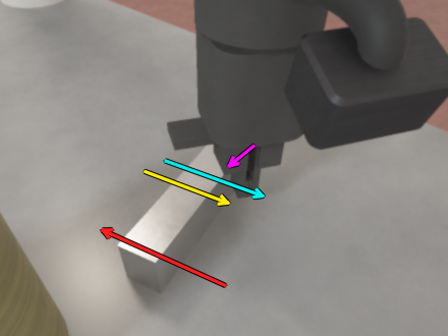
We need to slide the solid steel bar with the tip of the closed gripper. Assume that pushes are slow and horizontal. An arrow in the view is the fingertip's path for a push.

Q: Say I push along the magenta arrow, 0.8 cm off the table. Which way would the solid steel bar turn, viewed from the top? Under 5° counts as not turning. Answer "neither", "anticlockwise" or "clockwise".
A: neither
